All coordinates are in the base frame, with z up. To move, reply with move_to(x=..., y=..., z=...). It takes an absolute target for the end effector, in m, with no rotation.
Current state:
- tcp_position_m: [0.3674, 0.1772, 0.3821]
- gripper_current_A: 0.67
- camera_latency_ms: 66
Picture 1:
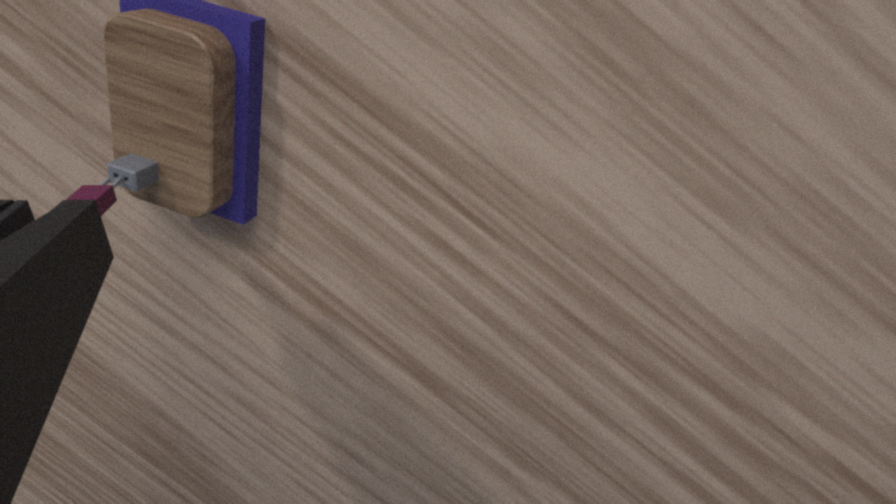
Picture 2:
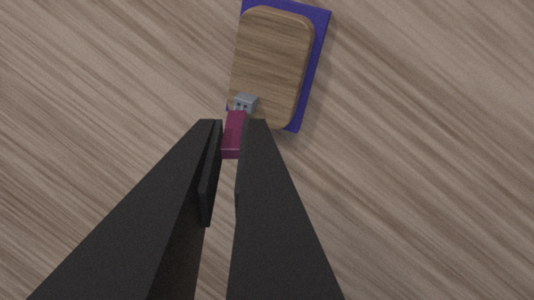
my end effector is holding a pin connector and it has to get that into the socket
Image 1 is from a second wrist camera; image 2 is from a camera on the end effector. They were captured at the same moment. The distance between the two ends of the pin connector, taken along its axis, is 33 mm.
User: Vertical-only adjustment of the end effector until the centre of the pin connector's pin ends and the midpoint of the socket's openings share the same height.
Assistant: move_to(x=0.3674, y=0.1772, z=0.3814)
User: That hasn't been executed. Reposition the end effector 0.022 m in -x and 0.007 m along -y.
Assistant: move_to(x=0.3454, y=0.1702, z=0.3821)
